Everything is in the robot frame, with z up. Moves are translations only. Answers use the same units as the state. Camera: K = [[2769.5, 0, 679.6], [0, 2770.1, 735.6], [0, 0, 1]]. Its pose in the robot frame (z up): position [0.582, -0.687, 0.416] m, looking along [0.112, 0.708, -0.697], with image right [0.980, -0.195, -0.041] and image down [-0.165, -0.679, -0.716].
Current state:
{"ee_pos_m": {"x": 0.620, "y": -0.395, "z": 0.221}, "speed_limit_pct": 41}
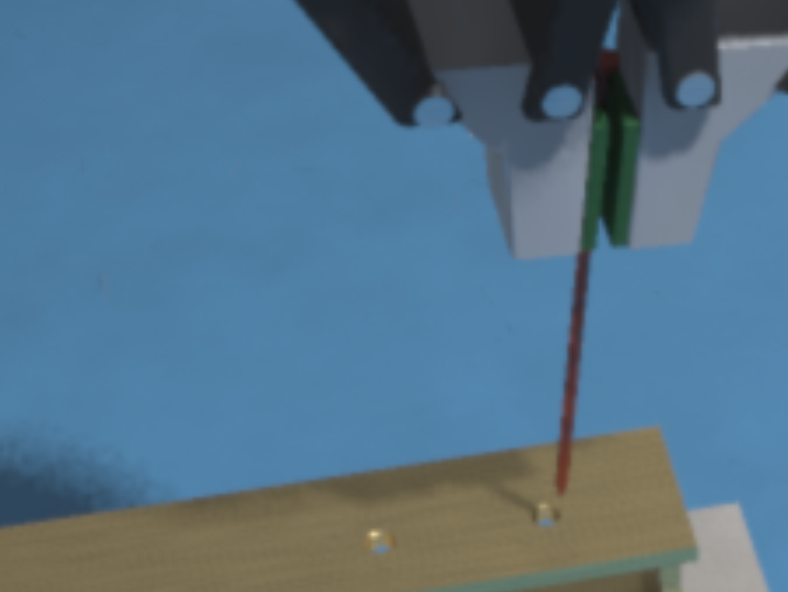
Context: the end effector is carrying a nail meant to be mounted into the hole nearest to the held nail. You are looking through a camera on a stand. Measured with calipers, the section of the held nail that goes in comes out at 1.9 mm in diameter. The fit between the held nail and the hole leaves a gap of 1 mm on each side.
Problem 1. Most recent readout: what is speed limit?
41%
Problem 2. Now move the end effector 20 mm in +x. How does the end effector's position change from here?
{"x": 0.020, "y": 0.000, "z": 0.000}
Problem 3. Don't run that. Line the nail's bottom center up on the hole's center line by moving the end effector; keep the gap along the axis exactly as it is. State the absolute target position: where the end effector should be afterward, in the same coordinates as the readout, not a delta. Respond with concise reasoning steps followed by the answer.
Now at {"x": 0.620, "y": -0.395, "z": 0.221}
Move by {"x": -0.002, "y": 0.003, "z": 0.000}
x: 0.620 - 0.002 = 0.618
y: -0.395 + 0.003 = -0.392
z: 0.221 + 0.000 = 0.221
Final answer: {"x": 0.618, "y": -0.392, "z": 0.221}
